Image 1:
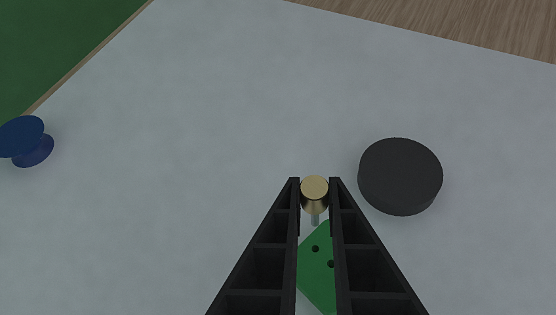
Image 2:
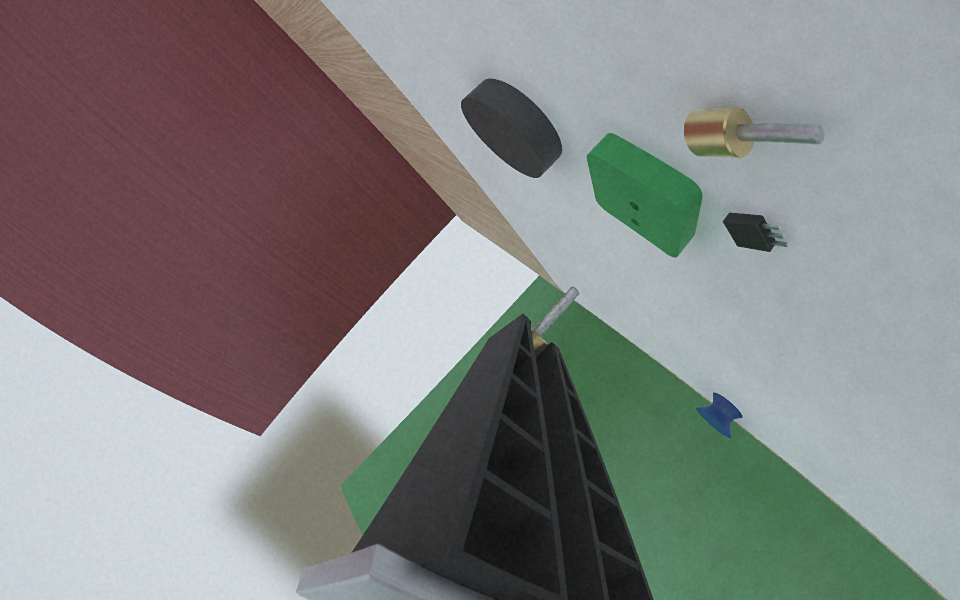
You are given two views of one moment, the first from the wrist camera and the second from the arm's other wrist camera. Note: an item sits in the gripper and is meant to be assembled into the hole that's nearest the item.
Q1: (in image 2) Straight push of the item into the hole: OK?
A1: Yes. It's lined up and straight, so guide it straight in.
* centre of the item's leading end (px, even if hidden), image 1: (314, 223)
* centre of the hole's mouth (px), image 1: (315, 248)
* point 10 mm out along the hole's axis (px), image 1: (315, 242)
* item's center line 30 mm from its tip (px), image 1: (314, 195)
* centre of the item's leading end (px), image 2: (576, 289)
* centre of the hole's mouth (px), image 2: (635, 222)
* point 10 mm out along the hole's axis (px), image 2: (620, 240)
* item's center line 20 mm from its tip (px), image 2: (541, 327)
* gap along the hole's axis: 36.7 mm
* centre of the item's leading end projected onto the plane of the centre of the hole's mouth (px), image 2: (635, 222)
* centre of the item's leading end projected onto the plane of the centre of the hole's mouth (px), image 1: (315, 248)
